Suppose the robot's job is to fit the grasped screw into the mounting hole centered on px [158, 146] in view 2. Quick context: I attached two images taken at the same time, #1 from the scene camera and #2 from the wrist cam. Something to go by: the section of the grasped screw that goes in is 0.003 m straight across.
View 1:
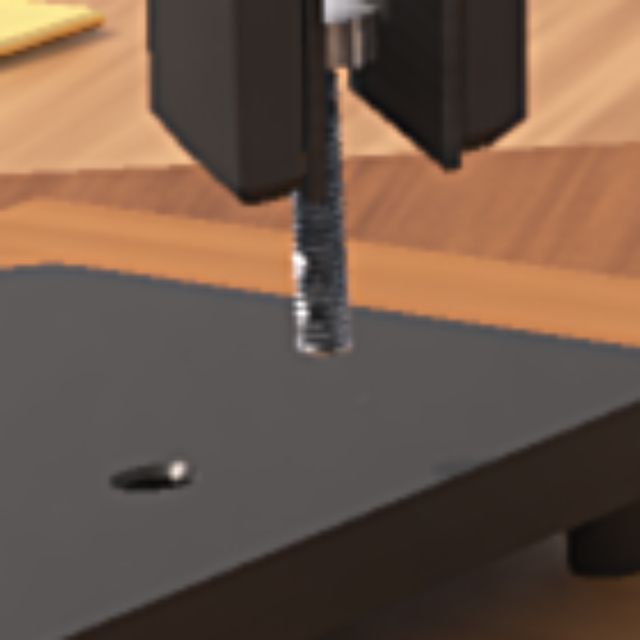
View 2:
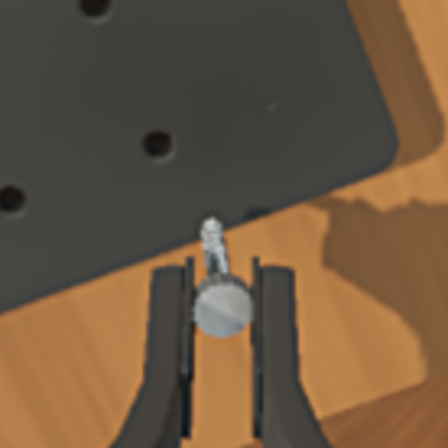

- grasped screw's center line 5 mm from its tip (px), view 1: x=320, y=258

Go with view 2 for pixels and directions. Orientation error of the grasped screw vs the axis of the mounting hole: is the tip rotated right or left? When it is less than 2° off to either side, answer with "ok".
left

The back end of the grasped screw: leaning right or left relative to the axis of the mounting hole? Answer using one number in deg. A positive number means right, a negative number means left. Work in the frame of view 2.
4
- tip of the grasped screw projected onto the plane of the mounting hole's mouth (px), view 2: x=211, y=200
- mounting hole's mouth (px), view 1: x=155, y=477
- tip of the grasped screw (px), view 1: x=324, y=348
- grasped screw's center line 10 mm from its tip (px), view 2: x=217, y=270
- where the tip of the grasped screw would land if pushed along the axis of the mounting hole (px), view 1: x=338, y=482
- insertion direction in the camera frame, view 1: [0.13, 0.96, 0.23]

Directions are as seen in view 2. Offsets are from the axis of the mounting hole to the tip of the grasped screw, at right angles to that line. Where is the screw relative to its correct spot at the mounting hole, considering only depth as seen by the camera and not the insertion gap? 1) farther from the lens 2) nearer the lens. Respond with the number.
1

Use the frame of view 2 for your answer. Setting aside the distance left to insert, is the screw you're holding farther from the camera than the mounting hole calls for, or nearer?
Farther
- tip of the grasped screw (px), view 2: x=211, y=229
